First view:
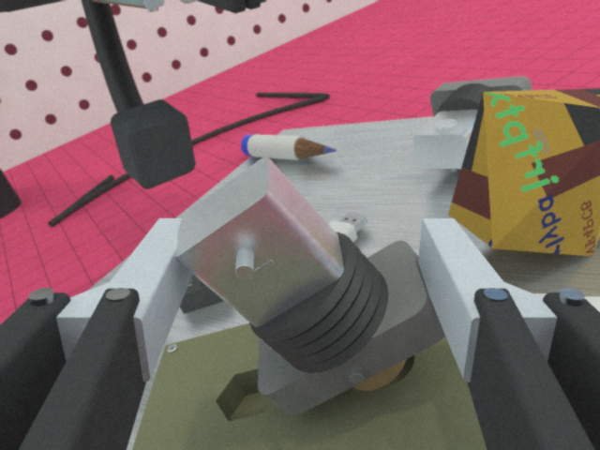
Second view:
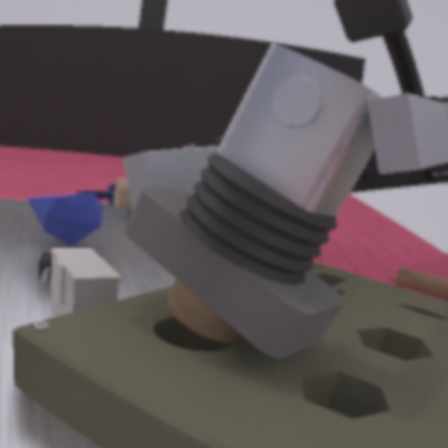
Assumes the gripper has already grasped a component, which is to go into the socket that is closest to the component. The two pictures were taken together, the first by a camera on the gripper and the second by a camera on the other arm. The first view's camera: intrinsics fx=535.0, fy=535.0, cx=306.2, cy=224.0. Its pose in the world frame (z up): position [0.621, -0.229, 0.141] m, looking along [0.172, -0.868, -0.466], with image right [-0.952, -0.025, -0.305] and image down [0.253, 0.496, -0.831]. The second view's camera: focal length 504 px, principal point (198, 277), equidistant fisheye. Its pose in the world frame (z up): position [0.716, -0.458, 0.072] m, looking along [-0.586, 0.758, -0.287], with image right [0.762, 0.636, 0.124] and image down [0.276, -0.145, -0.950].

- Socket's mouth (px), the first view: (378, 360)
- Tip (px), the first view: (376, 357)
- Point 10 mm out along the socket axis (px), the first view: (370, 337)
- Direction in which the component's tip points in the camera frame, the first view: [0.60, 0.64, 0.48]
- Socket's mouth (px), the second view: (195, 332)
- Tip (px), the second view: (204, 315)
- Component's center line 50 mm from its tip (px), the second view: (293, 153)
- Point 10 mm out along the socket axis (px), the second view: (200, 298)
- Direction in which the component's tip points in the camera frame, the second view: [-0.43, 0.82, 0.37]
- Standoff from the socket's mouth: 4 mm
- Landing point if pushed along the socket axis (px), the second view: (202, 329)
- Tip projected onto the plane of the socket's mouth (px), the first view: (380, 367)

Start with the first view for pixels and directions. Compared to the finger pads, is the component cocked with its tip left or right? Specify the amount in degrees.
Right, 36.7°

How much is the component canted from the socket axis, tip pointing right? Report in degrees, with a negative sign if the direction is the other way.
19.7

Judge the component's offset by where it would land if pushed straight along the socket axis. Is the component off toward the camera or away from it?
toward

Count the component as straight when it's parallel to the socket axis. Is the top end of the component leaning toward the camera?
Yes

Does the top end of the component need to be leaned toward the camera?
No

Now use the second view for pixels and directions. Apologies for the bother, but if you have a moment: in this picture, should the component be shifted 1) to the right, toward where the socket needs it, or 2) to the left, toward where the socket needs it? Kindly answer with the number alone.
2
